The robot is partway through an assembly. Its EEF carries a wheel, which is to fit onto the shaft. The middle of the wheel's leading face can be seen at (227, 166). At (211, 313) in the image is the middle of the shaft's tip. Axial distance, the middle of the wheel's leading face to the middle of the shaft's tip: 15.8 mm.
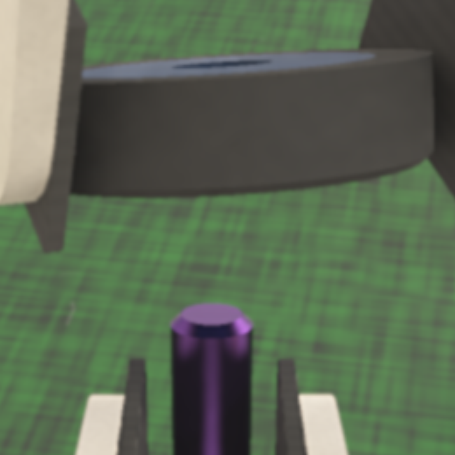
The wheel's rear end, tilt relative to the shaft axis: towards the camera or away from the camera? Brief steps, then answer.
Leading end at (227, 166)
10 mm back along its center line: (221, 55)
If it were straight, that would be at (228, 57)
The difference has a component of 2.2 px away from the camera
At about 1.87 px/mm, that's 2.2 / 1.87 = 1.2 mm
Its rear end leans asin(1.2 / 10) = 7° that way, so its leading end points towards the camera
=> away
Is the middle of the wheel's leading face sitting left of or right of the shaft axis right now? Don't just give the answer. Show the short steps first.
Leading end at (227, 166), shaft at (211, 313)
Gap along the axis ≈ 15.8 mm
Pushed straight on, it lands at (227, 326)
Its miss has a component of 15.4 px right
Scale that way ≈ 10.1 px/mm
Offset = 15.4 / 10.1 = 1.5 mm
=> right
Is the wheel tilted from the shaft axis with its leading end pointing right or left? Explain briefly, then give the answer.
Leading end at (227, 166)
10 mm back along its center line: (221, 55)
If it were straight, that would be at (228, 57)
The difference has a component of 6.8 px left
At about 11.09 px/mm, that's 6.8 / 11.09 = 0.6 mm
Its rear end leans asin(0.6 / 10) = 3° that way, so its leading end points right
=> right
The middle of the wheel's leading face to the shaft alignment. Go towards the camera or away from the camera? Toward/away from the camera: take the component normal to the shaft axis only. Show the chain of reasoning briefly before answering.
Leading end at (227, 166), shaft at (211, 313)
Gap along the axis ≈ 15.8 mm
Pushed straight on, it lands at (227, 326)
Its miss has a component of 12.8 px towards the camera
Scale that way ≈ 3.53 px/mm
Offset = 12.8 / 3.53 = 3.6 mm
=> away
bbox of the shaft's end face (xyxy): [181, 303, 242, 324]
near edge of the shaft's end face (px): (211, 324)
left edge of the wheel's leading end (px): (26, 179)
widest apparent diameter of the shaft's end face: 61 px
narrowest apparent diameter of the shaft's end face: 21 px
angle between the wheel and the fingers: 33°
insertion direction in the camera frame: [0.00, 0.91, 0.41]
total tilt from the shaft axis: 8°
